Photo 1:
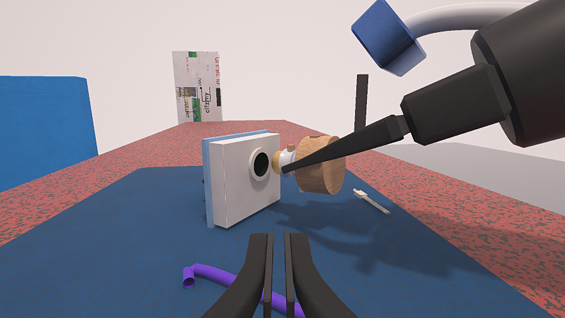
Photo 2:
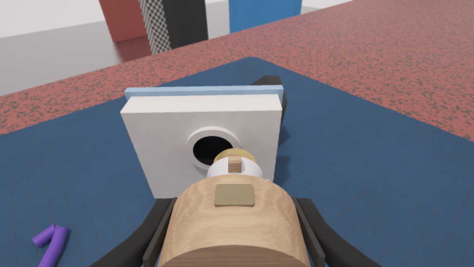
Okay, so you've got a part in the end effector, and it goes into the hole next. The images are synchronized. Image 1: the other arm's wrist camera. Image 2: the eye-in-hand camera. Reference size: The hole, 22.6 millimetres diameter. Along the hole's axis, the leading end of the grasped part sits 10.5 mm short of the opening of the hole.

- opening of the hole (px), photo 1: (261, 164)
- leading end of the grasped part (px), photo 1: (278, 162)
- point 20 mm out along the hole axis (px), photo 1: (279, 167)
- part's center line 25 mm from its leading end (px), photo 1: (301, 163)
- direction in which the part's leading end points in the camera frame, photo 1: [-0.83, -0.03, 0.55]
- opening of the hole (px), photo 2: (213, 151)
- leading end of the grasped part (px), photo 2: (234, 164)
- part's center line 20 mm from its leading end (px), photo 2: (234, 194)
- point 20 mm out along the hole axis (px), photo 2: (210, 180)
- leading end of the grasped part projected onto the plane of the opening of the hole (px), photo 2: (234, 150)
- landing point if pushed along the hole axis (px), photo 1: (268, 161)
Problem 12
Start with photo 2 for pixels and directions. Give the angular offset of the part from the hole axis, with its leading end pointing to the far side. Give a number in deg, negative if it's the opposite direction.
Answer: 5
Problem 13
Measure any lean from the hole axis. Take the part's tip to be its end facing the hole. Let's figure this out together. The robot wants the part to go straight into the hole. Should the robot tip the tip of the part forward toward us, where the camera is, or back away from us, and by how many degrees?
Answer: Forward toward us, 5 degrees.
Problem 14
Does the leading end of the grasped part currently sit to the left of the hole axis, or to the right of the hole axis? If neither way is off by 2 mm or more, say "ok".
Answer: right
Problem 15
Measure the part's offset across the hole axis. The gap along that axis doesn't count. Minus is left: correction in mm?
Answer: -11.7 mm
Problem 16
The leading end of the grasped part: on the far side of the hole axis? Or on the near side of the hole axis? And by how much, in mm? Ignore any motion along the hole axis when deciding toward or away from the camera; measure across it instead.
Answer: near side, 1.7 mm
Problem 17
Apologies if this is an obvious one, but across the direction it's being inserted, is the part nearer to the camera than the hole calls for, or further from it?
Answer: nearer
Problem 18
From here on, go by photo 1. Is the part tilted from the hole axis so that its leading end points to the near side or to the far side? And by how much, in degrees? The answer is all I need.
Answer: far side, 2°
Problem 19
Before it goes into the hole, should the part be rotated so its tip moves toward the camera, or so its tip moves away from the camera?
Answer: It should be rotated so its tip moves toward the camera.
